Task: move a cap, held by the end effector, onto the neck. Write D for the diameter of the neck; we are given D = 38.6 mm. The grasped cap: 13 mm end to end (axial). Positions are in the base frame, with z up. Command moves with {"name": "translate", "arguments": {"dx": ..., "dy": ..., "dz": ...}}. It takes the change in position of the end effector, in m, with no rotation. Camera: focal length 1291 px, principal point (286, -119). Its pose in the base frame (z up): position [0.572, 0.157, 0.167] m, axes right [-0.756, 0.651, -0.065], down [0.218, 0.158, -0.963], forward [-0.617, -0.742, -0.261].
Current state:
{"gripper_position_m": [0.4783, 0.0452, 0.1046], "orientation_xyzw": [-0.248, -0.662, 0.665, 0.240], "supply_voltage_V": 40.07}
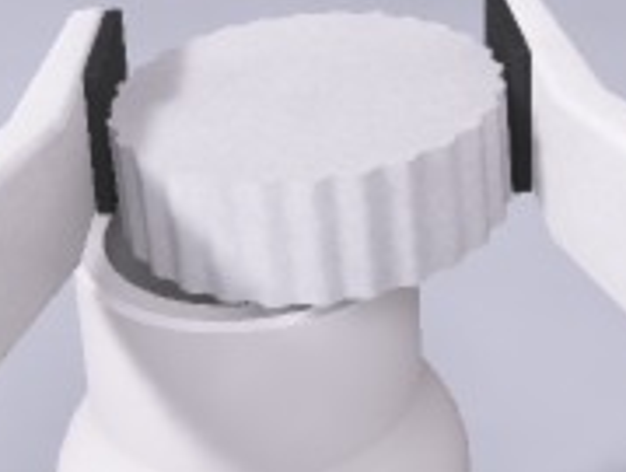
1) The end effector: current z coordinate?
0.1046 m
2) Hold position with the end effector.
{"name": "translate", "arguments": {"dx": 0.0000, "dy": 0.0000, "dz": 0.0000}}
